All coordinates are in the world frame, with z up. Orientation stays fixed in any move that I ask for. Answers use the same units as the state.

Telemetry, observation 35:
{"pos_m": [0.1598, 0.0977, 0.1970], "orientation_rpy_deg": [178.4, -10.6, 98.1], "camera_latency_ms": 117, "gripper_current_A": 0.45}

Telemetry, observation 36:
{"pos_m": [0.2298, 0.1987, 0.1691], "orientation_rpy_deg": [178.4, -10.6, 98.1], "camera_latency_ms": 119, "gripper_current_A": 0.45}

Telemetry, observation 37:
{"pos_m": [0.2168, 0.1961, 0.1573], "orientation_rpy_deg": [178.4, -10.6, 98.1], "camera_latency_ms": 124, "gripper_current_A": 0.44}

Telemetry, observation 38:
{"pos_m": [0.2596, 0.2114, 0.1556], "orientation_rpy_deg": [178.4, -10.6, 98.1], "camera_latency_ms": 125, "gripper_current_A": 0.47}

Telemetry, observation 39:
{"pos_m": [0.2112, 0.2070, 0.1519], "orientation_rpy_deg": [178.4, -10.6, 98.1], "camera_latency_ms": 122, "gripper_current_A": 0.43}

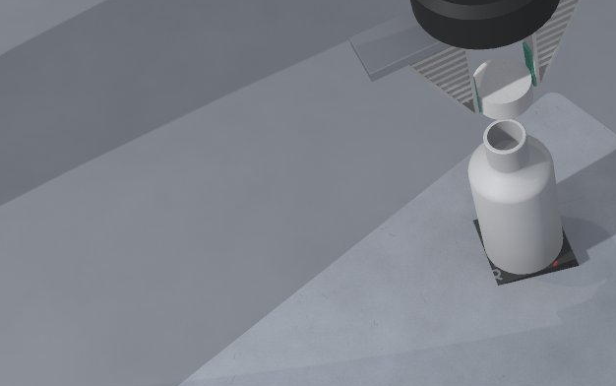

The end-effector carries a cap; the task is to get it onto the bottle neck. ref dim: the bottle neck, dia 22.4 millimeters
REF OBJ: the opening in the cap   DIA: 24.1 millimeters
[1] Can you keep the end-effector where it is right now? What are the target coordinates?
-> [0.2112, 0.2070, 0.1519]
